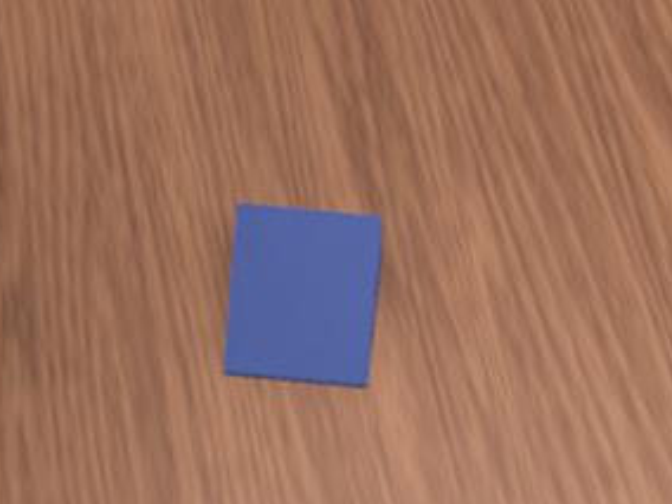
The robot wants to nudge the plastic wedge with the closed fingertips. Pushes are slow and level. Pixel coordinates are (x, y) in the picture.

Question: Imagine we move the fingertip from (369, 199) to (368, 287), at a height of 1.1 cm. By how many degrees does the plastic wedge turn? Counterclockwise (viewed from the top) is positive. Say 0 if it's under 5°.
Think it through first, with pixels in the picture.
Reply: In the picture, it goes mostly down.
The center of mass is at (306, 284).
The push's line passes right of the center of mass.
Pushing down, right of the center of mass, turns it clockwise.
Answer: -36
